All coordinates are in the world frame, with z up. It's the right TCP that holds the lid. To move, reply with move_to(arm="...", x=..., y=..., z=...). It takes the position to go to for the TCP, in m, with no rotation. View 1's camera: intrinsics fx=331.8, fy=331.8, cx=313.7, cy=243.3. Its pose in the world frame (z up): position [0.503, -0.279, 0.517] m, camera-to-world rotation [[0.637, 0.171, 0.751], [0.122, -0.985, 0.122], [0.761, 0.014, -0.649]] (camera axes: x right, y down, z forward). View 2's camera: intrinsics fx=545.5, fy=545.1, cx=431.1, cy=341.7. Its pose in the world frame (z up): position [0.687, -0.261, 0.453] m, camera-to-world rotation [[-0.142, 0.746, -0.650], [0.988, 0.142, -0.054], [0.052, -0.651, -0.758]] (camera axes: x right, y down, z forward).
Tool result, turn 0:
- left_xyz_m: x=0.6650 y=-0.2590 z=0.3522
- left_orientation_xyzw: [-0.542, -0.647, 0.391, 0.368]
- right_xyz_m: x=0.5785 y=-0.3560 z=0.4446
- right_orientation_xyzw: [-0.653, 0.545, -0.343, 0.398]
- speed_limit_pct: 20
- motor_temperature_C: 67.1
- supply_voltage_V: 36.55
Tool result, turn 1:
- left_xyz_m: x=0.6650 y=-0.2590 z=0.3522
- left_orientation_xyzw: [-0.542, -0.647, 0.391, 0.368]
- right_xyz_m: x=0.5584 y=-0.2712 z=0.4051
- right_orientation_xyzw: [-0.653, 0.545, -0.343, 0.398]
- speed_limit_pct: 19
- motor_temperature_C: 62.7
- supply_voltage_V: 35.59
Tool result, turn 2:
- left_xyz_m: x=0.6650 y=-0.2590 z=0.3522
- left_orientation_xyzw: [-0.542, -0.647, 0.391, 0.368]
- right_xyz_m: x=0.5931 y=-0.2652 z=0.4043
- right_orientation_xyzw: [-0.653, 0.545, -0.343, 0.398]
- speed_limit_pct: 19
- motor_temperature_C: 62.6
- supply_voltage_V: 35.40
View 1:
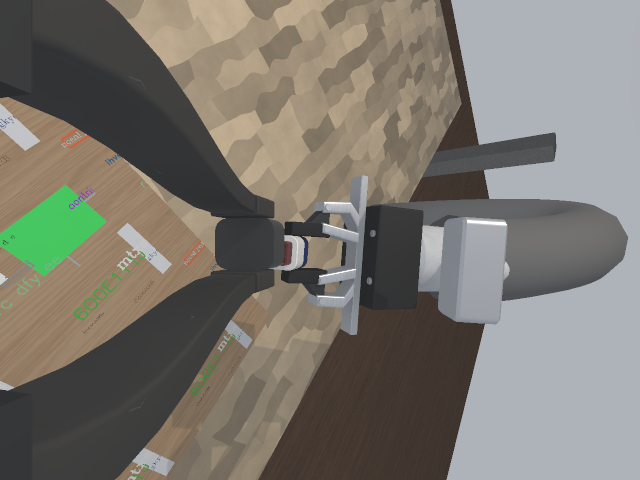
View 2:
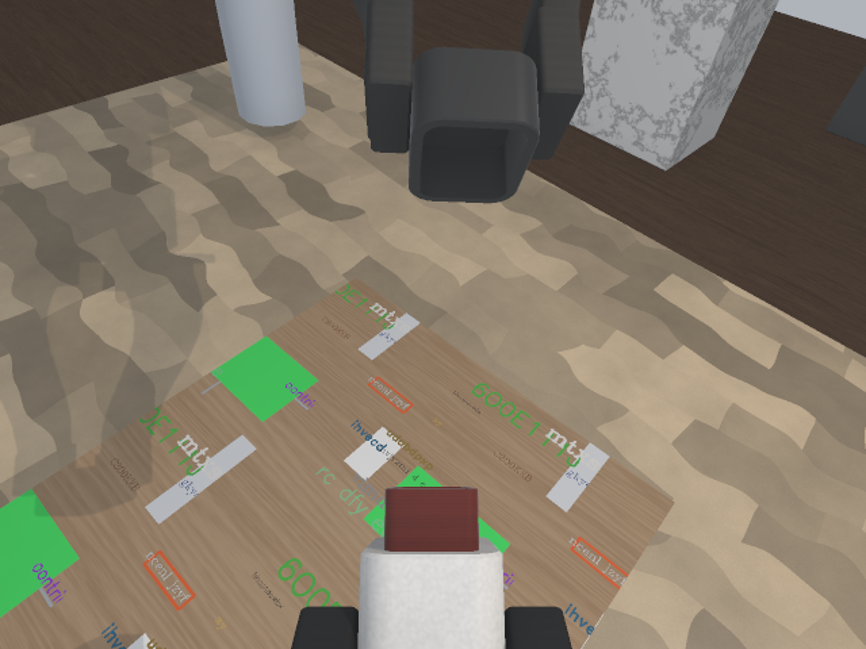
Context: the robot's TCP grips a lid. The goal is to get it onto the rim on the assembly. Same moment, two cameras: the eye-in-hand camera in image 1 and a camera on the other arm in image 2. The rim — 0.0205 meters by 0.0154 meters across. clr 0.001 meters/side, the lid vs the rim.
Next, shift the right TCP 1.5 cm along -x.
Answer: move_to(arm="right", x=0.5781, y=-0.2652, z=0.4043)
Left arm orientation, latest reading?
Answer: [-0.542, -0.647, 0.391, 0.368]
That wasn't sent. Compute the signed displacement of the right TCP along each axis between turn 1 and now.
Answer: x=0.0347 y=0.0060 z=-0.0008
